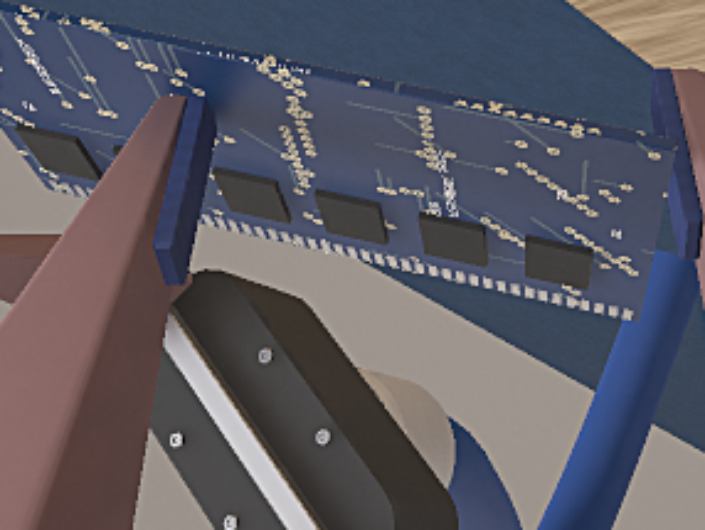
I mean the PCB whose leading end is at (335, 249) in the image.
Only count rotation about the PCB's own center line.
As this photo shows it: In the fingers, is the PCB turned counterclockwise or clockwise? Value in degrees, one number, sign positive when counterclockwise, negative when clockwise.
-16.6

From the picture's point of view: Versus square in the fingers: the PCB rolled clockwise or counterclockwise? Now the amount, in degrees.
clockwise, 16.6°

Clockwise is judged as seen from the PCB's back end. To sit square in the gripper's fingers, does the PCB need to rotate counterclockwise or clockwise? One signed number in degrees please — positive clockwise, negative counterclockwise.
-16.6
